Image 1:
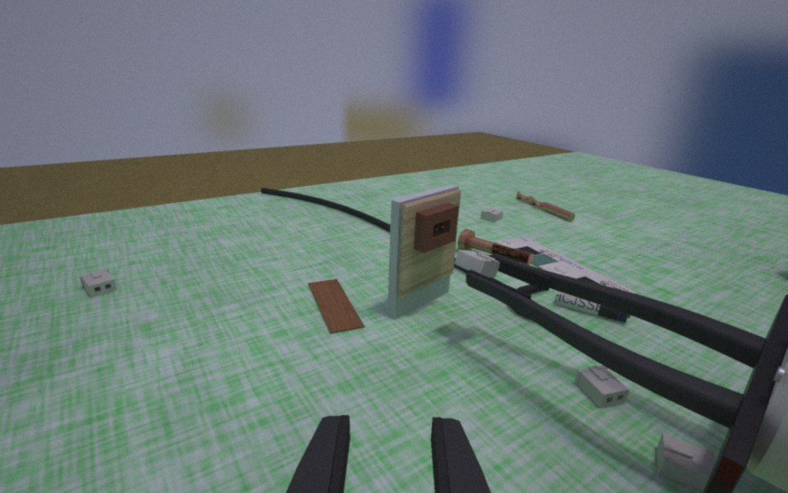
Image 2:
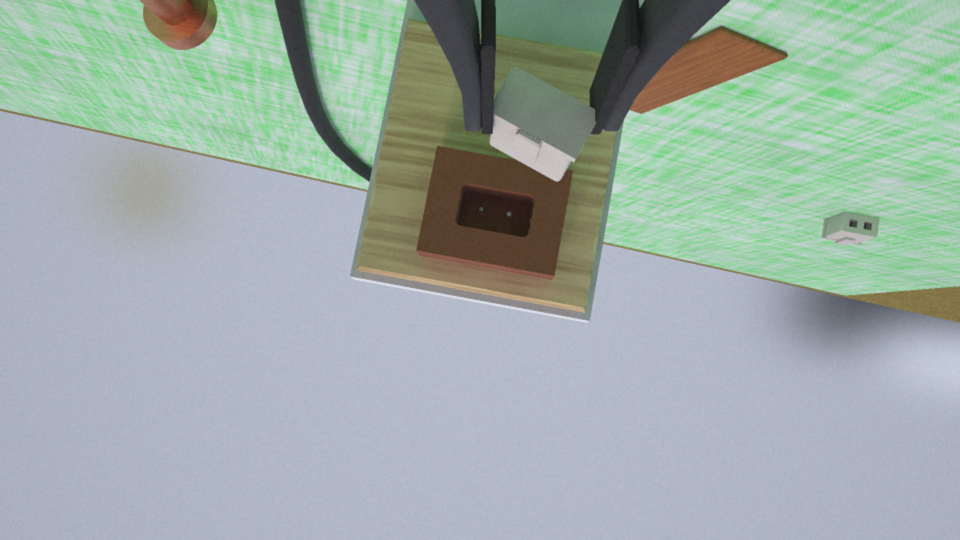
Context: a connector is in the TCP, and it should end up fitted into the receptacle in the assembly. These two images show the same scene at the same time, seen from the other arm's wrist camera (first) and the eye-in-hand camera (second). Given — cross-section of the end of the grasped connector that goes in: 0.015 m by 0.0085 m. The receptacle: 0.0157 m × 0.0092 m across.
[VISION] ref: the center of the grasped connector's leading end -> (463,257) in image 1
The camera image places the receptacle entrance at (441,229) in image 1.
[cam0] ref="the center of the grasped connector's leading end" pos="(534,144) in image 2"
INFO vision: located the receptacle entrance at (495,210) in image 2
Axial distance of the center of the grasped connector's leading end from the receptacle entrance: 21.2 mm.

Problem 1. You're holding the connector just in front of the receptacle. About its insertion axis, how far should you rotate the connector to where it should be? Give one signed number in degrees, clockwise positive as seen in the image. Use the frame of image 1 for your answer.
-19°

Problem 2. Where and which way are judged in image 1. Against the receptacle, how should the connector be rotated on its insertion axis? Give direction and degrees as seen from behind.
Anticlockwise 19°

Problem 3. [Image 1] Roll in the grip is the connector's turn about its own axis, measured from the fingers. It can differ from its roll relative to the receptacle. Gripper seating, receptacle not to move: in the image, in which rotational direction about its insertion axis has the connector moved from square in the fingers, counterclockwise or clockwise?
Clockwise

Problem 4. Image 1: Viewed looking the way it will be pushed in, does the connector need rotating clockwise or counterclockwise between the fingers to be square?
counterclockwise

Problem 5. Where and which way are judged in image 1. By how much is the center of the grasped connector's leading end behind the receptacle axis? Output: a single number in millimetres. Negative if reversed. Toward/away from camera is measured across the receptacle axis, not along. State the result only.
-0.6

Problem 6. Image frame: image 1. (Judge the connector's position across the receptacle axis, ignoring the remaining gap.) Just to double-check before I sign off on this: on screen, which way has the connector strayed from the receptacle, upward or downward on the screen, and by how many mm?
Downward, 10.8 mm

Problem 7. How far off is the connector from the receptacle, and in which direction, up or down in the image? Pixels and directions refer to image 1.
10.8 mm down

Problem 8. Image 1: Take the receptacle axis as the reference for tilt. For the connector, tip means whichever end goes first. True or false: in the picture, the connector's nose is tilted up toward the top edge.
True

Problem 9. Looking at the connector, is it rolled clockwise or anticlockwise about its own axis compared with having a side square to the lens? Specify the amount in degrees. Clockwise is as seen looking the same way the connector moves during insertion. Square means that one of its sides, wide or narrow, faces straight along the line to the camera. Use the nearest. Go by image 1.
anticlockwise, 11°
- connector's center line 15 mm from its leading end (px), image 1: (485,267)
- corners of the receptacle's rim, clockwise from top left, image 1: (433,224), (450,218), (449,233), (432,239)
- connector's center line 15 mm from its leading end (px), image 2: (542,117)
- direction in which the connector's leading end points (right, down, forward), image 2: [-0.03, 0.15, 0.99]
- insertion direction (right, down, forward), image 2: [0.00, 0.12, 0.99]
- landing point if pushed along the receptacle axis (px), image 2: (528,172)
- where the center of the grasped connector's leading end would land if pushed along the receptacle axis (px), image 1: (434,246)
